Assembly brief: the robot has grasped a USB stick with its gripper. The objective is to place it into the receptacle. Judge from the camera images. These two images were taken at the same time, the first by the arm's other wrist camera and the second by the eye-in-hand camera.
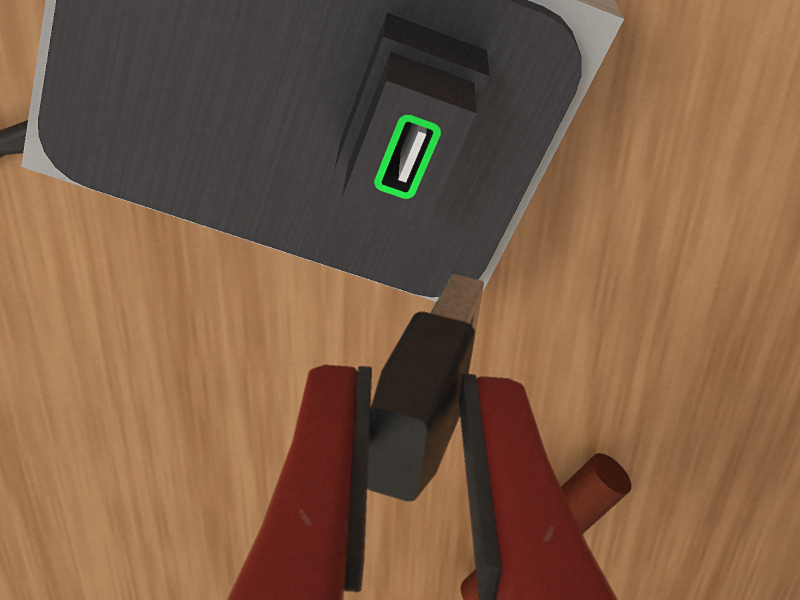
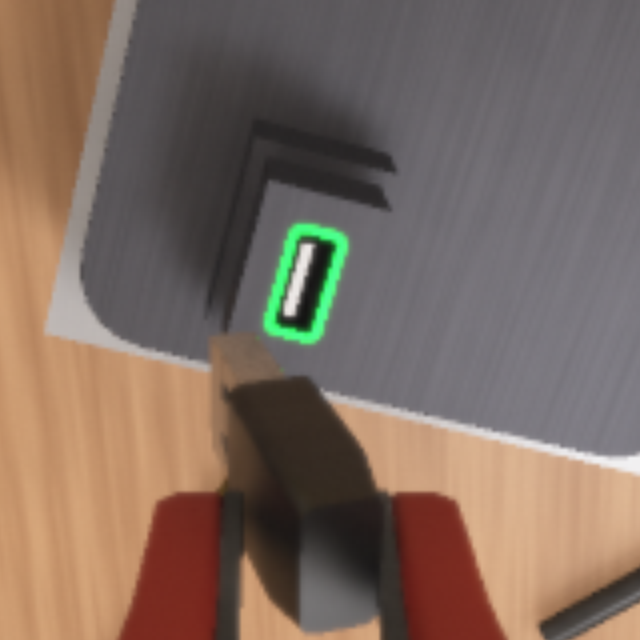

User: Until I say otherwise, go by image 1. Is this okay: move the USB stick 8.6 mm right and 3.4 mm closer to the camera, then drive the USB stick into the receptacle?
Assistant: No. That move goes the wrong way. Tilt the USB stick's back end 15° right and 5° farther from the camera, pivoting on its tip. Turn it 15° clockwise, as seen from its back end. Move the USB stick 8.6 mm left and 3.4 mm closer to the camera. Then push it straight in.
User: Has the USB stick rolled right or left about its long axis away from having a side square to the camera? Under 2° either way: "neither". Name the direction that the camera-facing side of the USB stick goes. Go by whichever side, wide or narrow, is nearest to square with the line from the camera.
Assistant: Left
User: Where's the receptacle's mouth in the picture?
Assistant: (406, 157)
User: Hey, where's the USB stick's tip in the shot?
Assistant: (462, 315)
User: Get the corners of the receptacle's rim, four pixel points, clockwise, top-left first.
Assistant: (406, 120), (434, 130), (407, 193), (380, 183)
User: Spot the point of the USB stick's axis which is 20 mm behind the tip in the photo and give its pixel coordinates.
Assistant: (421, 399)
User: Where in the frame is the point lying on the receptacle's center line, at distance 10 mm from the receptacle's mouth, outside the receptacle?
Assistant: (405, 186)
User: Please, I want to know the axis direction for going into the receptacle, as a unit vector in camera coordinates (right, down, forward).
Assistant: [0.04, -0.57, 0.82]
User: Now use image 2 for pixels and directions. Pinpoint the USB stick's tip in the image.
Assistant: (232, 390)
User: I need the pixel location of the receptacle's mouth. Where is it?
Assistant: (305, 284)
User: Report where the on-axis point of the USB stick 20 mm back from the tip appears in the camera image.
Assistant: (297, 495)
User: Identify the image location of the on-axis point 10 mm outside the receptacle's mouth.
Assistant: (309, 310)
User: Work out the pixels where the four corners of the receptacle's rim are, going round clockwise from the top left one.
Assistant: (299, 231), (338, 241), (311, 334), (272, 325)
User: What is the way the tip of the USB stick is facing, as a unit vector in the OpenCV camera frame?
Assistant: [-0.29, -0.43, 0.85]
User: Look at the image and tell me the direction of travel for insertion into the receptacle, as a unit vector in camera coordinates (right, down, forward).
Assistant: [-0.03, -0.39, 0.92]
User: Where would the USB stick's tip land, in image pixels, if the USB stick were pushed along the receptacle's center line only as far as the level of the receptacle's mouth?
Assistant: (233, 264)
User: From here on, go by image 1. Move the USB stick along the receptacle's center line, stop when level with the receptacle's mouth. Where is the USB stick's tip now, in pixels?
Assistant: (457, 176)
